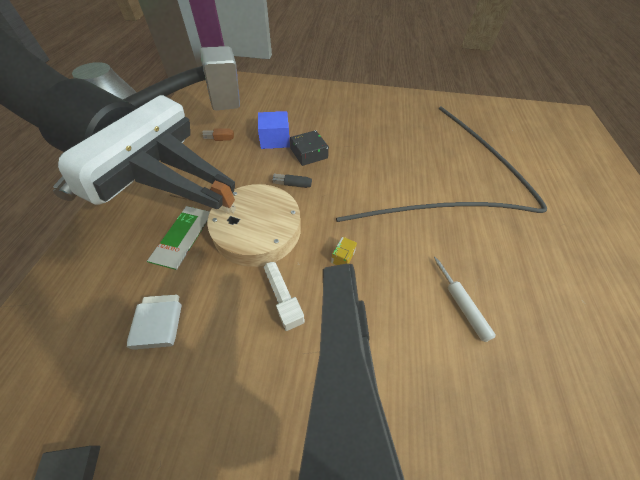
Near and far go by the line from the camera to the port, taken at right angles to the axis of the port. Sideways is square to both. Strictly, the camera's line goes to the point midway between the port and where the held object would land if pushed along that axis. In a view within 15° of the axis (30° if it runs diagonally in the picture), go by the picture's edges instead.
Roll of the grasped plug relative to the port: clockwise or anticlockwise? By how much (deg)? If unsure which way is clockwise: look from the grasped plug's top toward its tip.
Can't tell exactly from this view: probably between 4.0° clockwise and 26.0° anticlockwise. A closer look or another angle would help.

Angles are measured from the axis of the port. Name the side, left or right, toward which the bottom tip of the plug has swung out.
right

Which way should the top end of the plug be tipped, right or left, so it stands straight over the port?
It should be tipped right.

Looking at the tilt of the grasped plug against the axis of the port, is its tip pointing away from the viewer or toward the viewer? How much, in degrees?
10.1° away

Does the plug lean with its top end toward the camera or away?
toward

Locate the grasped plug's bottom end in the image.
(229,209)

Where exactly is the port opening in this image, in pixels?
(233,220)

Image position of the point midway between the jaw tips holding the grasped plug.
(226,195)

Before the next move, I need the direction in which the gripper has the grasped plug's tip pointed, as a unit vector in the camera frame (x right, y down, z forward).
[-0.03, 0.41, 0.91]

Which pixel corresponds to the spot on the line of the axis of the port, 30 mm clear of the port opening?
(227,201)

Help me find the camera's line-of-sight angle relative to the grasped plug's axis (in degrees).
33.4

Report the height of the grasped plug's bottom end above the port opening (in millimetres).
17.7

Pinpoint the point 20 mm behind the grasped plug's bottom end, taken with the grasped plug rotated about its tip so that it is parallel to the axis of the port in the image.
(225,195)

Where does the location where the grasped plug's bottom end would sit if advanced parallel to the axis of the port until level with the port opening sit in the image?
(233,220)
